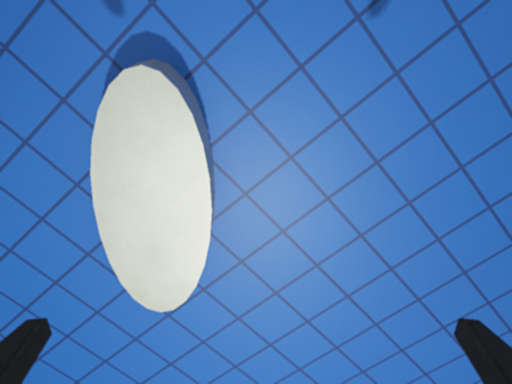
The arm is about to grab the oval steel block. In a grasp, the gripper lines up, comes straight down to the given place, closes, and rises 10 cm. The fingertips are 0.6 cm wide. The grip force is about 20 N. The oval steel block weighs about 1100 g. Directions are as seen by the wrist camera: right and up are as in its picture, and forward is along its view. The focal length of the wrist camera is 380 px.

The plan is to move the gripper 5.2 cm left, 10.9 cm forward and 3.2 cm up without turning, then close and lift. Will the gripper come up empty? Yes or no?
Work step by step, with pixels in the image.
Open fingertips: [63, 194] and [251, 194]
Their height above the table: 0.8 cm
Way in: clear.
The fingers overlap it by 1.4 cm from their tips.
Width at the pads: 5.8 cm
Once gripped, the pads press on it head-on.
Weight: about 1100 g
Center of mass: [157, 198], 0.1 cm horizontally from the middle of where it's gripped
The pads can hold that.
Answer: No

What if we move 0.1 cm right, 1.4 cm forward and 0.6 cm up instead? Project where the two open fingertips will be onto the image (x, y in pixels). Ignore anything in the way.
[79, 287] and [433, 287]

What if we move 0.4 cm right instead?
[66, 325] and [471, 325]

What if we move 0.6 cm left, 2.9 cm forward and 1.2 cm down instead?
[81, 329] and [390, 329]
